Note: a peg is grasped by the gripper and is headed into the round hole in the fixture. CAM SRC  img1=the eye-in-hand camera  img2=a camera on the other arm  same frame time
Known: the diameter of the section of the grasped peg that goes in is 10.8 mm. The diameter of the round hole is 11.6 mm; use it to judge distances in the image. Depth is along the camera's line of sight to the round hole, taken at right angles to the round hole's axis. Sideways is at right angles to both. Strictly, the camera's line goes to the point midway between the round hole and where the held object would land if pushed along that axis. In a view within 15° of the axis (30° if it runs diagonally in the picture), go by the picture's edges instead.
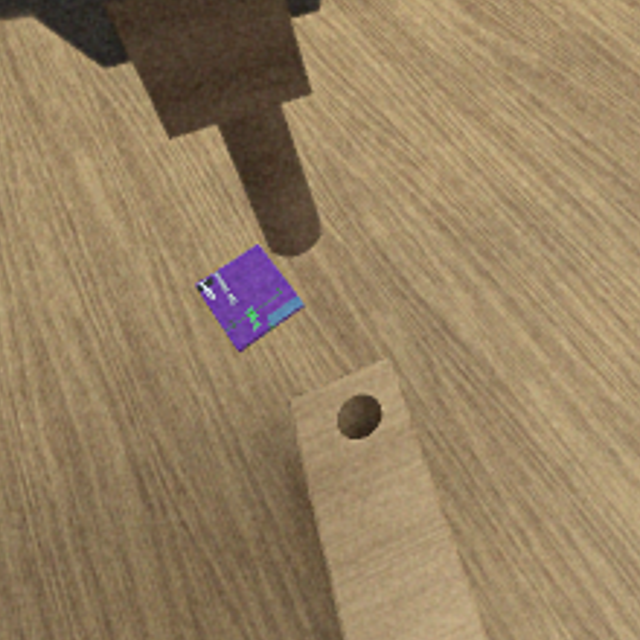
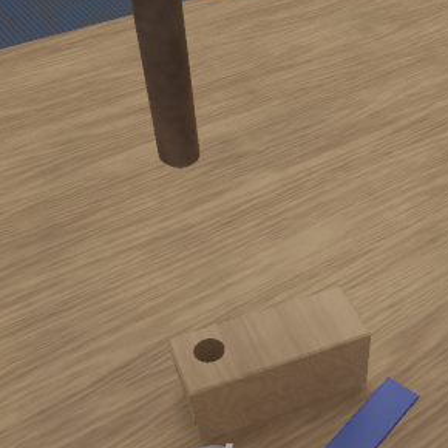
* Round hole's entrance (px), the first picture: (359, 416)
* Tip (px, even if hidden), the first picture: (295, 237)
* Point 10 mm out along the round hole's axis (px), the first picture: (352, 396)
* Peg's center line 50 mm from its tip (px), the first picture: (226, 54)
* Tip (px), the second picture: (180, 159)
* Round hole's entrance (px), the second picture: (209, 350)
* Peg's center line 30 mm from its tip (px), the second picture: (163, 44)
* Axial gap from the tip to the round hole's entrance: 79.5 mm
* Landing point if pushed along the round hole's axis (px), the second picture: (219, 347)
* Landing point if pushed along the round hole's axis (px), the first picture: (363, 430)

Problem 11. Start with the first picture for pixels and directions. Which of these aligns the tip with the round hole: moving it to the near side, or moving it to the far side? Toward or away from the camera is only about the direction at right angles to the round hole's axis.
Far side

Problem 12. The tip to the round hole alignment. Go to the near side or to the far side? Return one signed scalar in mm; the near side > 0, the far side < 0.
-4.0

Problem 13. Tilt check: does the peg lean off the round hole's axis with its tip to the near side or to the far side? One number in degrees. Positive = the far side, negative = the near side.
3

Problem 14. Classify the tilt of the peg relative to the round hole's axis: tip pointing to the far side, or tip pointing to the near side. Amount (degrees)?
Far side, 3°
